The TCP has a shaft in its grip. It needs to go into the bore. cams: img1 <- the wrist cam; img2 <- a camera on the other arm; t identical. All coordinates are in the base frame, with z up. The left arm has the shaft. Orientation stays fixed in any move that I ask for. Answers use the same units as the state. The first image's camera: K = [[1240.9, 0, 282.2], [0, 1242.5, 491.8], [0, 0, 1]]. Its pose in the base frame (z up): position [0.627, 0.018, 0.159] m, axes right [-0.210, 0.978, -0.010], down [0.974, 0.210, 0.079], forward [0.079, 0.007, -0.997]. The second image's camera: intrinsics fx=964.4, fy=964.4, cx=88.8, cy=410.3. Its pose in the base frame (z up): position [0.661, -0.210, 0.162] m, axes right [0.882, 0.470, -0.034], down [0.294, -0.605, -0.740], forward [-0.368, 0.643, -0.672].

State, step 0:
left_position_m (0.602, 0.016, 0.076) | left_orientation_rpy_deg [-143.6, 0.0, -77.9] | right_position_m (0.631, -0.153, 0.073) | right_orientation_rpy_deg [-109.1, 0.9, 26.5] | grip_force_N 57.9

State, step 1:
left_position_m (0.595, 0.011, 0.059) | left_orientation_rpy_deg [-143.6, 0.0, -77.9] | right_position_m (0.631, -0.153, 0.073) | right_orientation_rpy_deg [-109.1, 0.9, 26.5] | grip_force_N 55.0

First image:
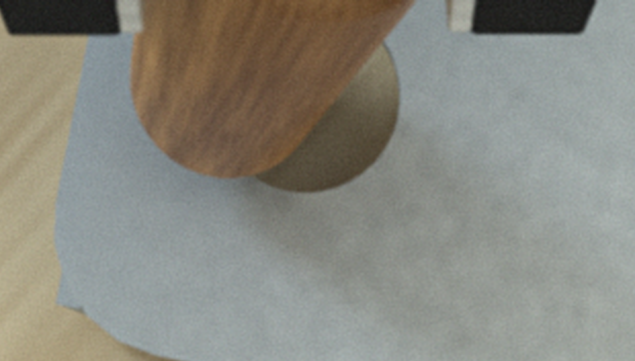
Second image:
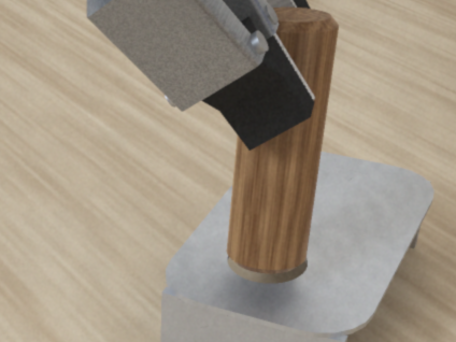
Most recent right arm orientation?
[-109.1, 0.9, 26.5]

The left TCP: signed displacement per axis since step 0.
(-0.007, -0.005, -0.017)

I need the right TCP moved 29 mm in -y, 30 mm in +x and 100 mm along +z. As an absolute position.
(0.661, -0.182, 0.173)
